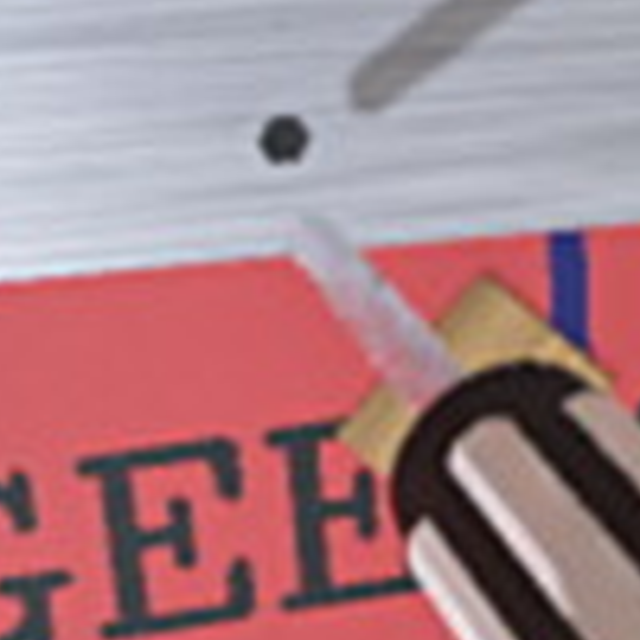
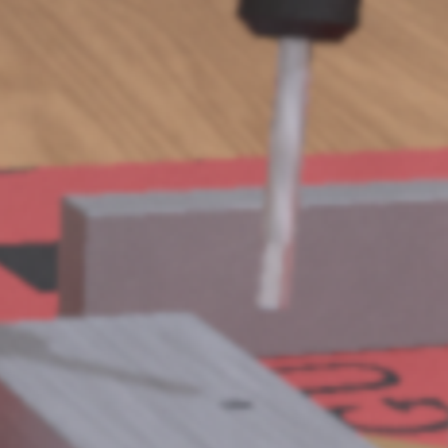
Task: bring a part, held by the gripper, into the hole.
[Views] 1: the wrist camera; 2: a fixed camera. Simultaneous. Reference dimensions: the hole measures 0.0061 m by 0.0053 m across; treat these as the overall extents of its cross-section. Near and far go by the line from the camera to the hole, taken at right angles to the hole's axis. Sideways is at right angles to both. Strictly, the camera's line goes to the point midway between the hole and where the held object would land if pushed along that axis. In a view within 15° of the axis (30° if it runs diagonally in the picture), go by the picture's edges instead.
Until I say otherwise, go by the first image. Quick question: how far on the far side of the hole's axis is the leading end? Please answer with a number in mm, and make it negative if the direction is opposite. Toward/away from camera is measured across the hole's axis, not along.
5
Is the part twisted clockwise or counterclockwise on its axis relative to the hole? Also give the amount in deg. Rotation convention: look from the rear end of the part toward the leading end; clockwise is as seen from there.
Hard to tell from this view: somewhere between 19° clockwise and 11° counterclockwise. A closer look or another angle would help.
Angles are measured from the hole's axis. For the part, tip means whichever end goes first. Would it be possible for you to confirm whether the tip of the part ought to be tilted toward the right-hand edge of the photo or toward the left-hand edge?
It ought to be tilted toward the right-hand edge.
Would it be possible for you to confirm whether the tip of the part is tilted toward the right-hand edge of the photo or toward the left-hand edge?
It is tilted toward the left-hand edge.
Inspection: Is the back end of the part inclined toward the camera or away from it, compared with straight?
The back end is inclined 11° away from the camera.
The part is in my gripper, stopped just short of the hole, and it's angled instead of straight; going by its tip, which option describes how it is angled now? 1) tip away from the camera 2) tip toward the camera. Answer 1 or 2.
2
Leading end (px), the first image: [310, 234]
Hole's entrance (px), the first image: [284, 140]
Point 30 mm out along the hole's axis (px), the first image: [335, 231]
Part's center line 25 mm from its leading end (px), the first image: [406, 352]
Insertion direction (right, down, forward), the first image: [-0.14, -0.36, 0.92]
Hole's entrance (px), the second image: [236, 405]
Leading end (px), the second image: [271, 307]
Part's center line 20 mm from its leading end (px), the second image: [283, 180]
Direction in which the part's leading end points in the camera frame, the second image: [-0.09, 0.99, 0.05]
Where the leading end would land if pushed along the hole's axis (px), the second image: [267, 402]
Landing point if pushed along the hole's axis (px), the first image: [285, 187]
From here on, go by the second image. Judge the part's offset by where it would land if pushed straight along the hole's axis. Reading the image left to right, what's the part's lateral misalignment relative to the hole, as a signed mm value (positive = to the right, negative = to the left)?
+5 mm
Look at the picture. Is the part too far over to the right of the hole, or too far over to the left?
right
